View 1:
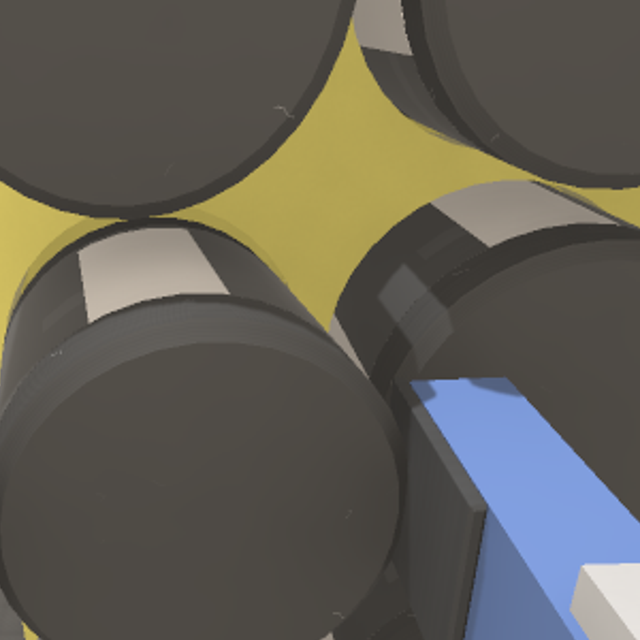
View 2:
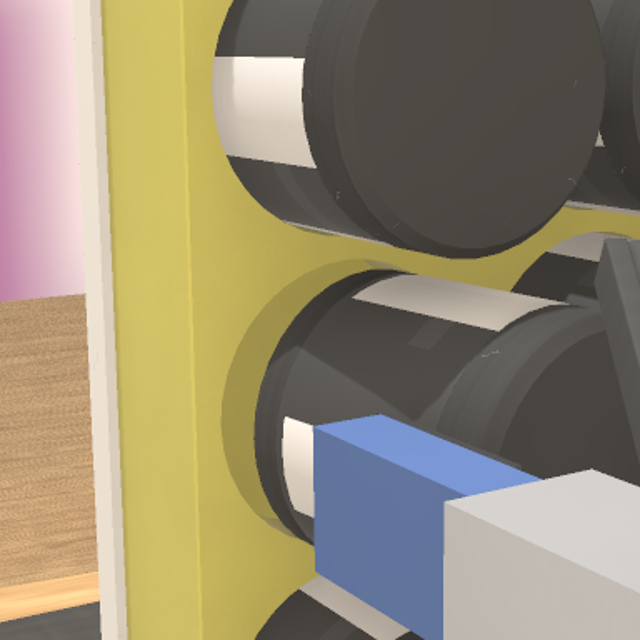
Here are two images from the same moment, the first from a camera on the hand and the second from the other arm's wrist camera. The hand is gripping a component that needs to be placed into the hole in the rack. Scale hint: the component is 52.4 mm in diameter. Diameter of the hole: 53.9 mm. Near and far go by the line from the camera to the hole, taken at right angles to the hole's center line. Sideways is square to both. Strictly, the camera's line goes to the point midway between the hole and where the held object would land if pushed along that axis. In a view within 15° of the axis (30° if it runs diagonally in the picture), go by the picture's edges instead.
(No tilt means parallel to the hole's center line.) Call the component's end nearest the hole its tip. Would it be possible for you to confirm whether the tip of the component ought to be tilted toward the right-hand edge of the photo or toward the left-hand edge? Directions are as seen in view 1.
It ought to be tilted toward the right-hand edge.
